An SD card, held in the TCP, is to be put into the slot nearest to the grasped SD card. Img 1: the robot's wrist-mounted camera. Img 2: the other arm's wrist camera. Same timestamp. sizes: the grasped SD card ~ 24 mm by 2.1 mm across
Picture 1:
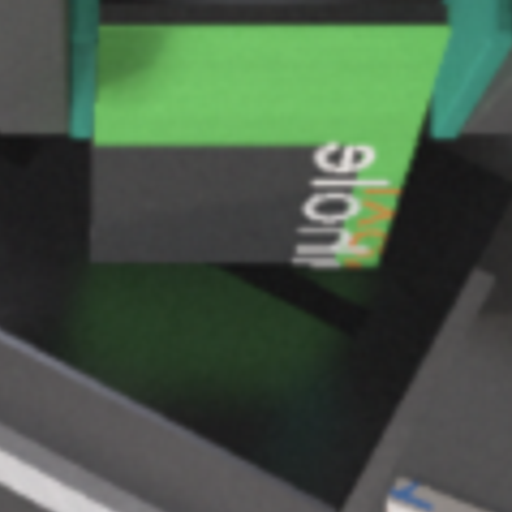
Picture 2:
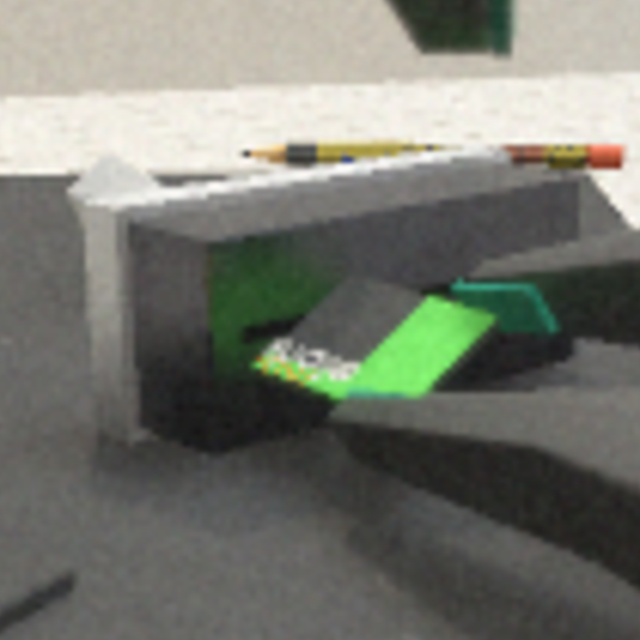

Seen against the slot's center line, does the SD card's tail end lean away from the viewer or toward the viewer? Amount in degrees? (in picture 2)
4° away
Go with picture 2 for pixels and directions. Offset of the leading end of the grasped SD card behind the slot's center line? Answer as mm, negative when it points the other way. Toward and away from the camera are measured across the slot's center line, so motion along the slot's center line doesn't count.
0.1
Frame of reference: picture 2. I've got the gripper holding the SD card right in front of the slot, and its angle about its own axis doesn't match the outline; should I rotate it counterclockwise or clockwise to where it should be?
Rotate it 29° clockwise.
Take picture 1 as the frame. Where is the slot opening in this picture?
(232, 257)
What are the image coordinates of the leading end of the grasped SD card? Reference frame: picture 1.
(232, 253)
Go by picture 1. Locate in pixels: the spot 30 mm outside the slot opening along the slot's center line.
(281, 65)
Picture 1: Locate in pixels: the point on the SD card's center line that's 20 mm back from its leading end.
(255, 117)
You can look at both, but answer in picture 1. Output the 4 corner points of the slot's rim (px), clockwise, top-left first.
(112, 178), (371, 310), (355, 339), (95, 205)
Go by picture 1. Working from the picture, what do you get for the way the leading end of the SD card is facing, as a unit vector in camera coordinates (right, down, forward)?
[0.03, 0.39, 0.92]
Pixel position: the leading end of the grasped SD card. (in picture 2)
(304, 323)
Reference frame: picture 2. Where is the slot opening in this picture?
(302, 322)
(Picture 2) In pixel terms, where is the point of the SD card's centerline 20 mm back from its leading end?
(393, 352)
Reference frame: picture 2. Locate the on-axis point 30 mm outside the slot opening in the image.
(429, 359)
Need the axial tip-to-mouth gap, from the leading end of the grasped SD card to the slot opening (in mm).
0.5
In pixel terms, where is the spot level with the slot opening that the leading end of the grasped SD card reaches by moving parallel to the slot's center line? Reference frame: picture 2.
(302, 323)
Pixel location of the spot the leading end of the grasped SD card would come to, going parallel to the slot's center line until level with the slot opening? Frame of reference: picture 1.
(231, 256)
